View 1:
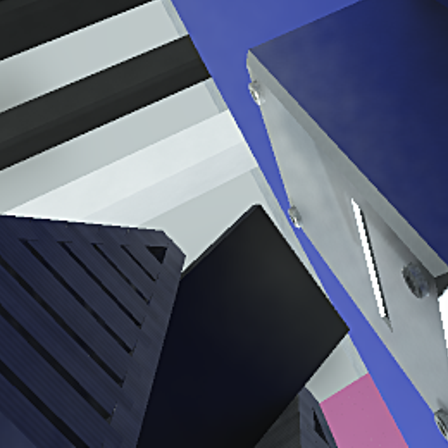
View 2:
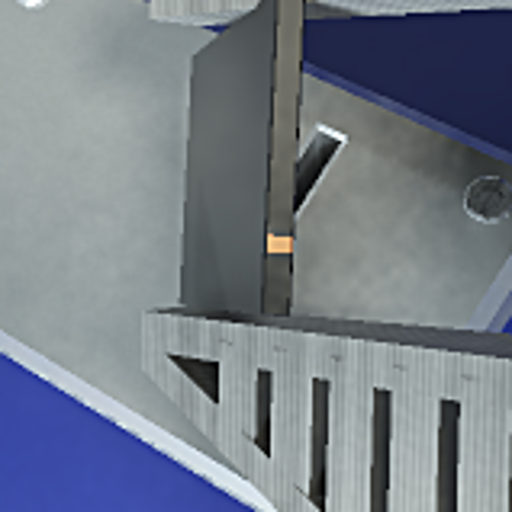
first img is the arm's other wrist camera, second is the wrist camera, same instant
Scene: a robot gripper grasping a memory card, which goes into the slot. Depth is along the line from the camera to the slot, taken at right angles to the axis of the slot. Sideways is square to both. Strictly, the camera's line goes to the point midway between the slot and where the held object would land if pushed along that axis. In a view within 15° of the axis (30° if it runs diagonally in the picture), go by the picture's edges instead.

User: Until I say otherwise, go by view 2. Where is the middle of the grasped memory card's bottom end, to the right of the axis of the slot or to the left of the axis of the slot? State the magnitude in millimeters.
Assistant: 4 mm left
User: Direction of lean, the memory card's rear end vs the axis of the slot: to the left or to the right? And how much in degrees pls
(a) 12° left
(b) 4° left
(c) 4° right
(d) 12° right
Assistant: d
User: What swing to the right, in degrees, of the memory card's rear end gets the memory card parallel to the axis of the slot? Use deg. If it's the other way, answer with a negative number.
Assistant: -12
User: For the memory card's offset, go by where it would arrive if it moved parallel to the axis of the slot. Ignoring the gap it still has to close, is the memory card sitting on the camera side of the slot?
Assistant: No
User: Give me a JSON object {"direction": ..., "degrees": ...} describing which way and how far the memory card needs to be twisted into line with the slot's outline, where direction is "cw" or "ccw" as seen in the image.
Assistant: {"direction": "cw", "degrees": 28}
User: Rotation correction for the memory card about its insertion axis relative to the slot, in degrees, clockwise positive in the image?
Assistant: +28
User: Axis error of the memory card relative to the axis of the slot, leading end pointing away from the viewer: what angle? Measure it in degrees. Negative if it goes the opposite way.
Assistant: 18
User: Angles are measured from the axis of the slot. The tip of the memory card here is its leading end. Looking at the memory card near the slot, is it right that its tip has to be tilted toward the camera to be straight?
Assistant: Yes
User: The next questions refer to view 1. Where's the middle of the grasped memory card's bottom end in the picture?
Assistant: (302, 267)
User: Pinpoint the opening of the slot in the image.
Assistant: (373, 268)
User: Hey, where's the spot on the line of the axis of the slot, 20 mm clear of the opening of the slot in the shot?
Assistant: (248, 340)
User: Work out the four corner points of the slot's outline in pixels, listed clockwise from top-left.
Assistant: (353, 203), (362, 213), (390, 328), (382, 317)
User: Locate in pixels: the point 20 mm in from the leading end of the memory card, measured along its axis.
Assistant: (204, 373)
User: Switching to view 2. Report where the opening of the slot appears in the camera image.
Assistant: (264, 237)
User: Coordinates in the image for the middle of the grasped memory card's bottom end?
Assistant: (196, 181)
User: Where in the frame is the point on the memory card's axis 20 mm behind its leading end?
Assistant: (245, 164)
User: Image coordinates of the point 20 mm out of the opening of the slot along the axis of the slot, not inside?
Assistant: (245, 180)
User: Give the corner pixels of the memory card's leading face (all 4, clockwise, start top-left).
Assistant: (191, 57), (213, 58), (201, 306), (178, 305)
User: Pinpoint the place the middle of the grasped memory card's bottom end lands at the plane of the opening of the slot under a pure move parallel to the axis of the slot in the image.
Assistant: (206, 204)
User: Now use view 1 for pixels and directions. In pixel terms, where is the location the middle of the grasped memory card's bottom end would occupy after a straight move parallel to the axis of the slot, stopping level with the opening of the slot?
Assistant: (351, 240)
